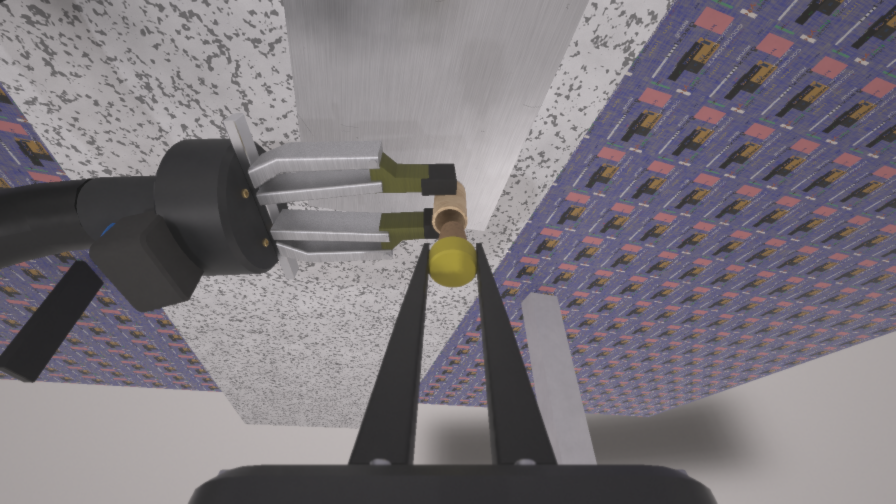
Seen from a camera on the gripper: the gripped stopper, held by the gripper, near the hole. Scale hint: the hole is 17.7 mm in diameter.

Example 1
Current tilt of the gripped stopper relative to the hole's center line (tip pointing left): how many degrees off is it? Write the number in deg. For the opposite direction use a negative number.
0

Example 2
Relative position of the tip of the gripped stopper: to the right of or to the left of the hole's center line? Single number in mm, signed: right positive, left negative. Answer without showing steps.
1.7

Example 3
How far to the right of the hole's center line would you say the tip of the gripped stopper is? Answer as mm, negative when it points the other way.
1.7

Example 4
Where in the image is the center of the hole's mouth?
[449, 222]

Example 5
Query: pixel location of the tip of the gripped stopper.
[452, 231]

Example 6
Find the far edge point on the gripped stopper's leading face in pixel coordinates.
[452, 240]

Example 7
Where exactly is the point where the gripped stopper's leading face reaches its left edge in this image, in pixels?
[440, 231]

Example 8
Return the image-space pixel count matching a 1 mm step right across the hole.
1.7

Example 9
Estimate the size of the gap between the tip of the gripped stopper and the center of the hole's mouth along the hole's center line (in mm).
9.6 mm

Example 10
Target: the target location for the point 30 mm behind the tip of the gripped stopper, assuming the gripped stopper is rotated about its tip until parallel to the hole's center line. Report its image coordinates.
[452, 265]

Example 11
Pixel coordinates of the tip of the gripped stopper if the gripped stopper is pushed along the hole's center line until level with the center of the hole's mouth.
[452, 222]
